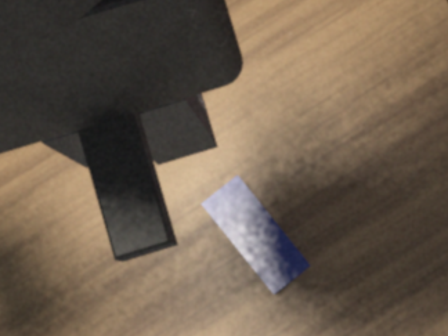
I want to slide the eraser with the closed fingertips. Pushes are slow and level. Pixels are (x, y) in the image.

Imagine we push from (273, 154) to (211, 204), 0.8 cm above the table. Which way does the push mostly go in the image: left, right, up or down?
left

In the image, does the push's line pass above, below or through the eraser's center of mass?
Above it

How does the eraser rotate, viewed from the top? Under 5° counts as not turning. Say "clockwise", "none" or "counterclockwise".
counterclockwise
